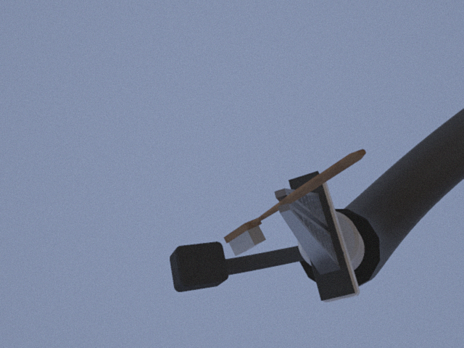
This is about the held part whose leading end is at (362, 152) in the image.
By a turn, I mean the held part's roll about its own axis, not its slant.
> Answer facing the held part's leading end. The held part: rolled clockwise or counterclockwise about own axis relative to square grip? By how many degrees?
16° counterclockwise
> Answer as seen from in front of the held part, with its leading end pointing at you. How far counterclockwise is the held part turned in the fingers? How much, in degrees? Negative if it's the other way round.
16
